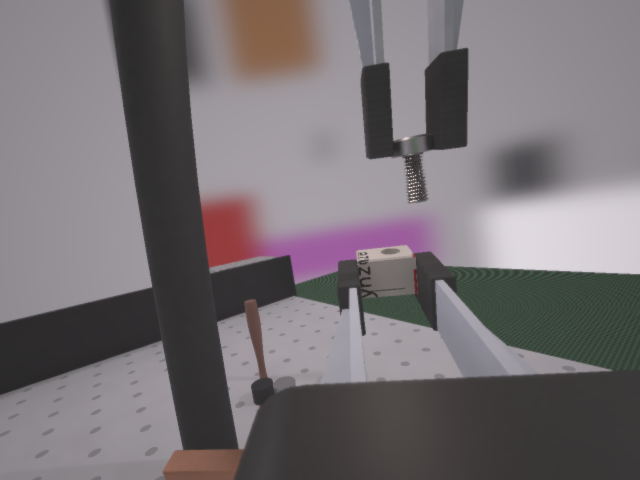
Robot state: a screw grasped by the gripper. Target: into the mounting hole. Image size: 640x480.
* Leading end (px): (417, 201)
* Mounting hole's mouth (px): (390, 251)
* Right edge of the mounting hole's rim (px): (400, 250)
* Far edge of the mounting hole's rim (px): (390, 248)
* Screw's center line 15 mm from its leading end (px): (414, 169)
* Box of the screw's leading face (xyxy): [407, 199, 428, 203]
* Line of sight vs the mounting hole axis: 72°
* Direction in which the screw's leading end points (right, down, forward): [0.18, 0.96, 0.19]
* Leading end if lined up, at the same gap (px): (386, 200)
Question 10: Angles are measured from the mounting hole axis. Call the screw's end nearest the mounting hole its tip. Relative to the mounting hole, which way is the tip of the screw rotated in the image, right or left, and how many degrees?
Right, 3 degrees
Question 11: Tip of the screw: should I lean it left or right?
Left.
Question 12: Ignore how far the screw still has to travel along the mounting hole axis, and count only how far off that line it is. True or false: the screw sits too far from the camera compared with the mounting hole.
False
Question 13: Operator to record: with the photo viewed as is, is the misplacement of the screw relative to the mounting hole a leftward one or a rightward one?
Rightward
